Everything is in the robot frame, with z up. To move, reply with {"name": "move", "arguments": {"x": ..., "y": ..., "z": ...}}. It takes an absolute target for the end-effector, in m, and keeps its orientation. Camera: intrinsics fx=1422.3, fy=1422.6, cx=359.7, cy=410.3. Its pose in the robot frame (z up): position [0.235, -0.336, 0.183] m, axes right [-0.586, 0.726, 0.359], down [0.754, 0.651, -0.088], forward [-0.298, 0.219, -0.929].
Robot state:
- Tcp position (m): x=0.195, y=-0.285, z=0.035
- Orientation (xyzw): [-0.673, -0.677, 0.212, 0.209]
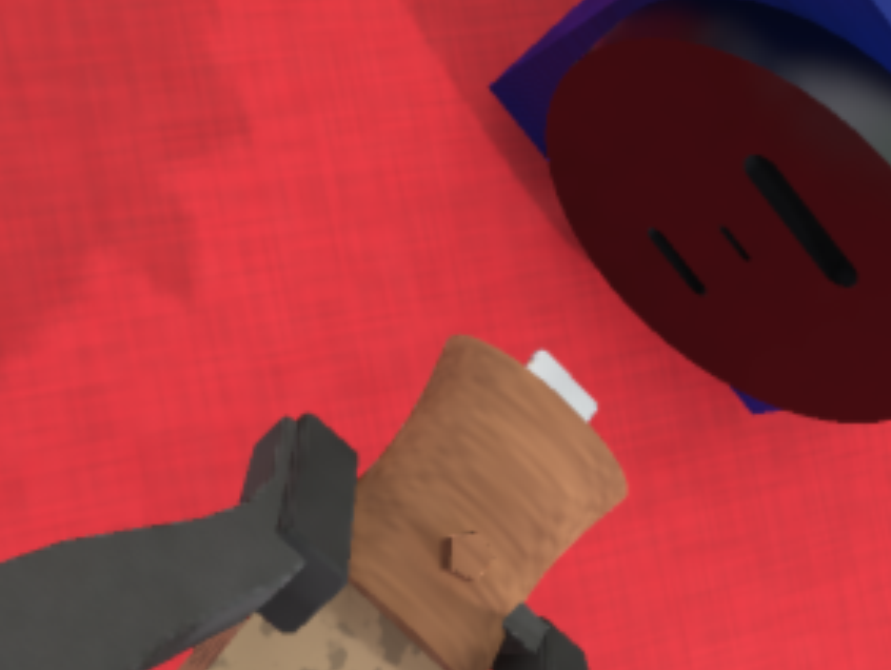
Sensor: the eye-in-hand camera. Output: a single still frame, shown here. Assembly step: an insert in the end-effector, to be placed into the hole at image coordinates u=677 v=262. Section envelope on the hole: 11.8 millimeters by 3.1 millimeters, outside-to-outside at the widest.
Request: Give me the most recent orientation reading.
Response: [-0.673, -0.677, 0.212, 0.209]
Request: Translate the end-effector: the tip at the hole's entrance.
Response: {"name": "move", "arguments": {"x": 0.166, "y": -0.277, "z": 0.022}}
